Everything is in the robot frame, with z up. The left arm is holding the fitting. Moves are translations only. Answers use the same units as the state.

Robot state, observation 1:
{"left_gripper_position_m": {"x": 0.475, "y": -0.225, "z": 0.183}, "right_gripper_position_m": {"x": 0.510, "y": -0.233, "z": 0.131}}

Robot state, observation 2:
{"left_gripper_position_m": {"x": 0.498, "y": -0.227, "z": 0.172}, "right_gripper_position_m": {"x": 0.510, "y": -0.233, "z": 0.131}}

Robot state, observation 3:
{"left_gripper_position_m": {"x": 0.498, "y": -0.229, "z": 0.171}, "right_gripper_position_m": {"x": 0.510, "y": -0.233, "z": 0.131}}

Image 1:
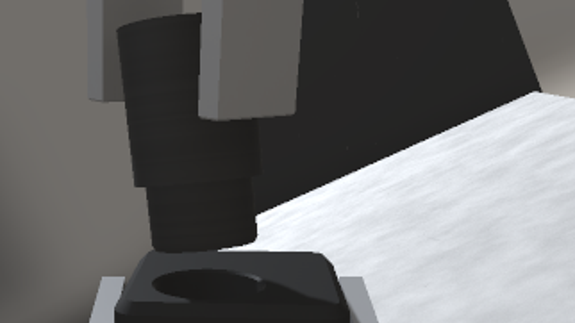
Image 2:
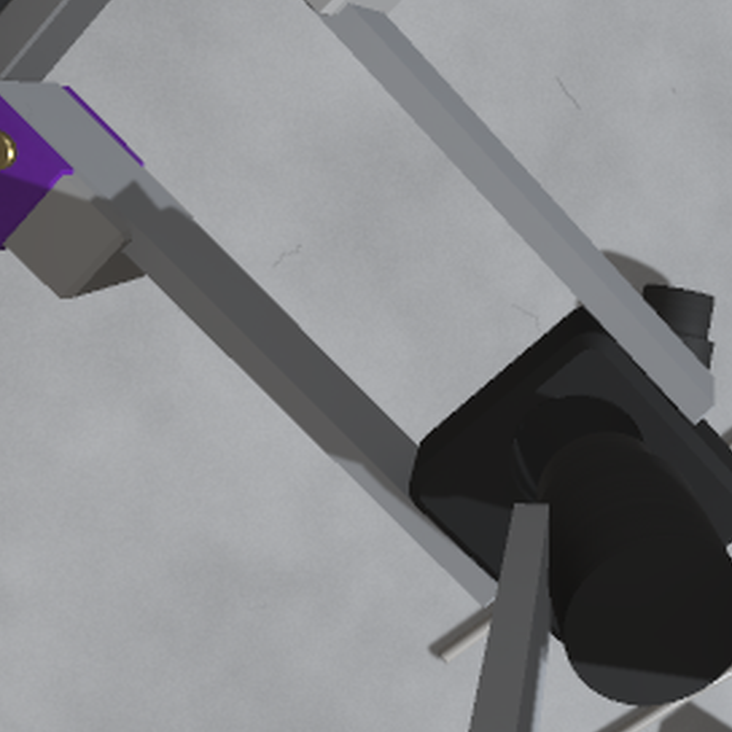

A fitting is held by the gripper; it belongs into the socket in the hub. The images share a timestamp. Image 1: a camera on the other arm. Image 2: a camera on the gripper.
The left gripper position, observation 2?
{"x": 0.498, "y": -0.227, "z": 0.172}
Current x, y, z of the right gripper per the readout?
{"x": 0.510, "y": -0.233, "z": 0.131}
